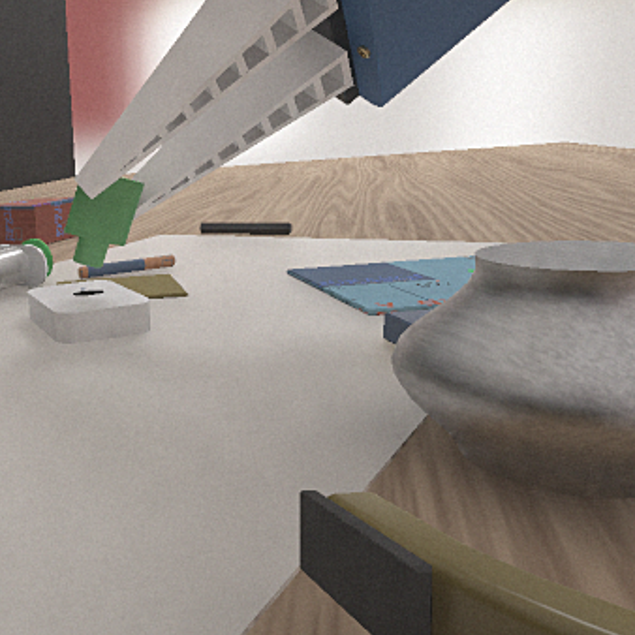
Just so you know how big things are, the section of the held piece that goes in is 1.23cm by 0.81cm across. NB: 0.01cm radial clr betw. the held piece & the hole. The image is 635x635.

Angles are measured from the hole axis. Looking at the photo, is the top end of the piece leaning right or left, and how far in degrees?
Right, 19.8°

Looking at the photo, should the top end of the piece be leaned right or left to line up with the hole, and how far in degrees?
Left, 19.8°

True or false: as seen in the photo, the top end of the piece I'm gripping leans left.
False
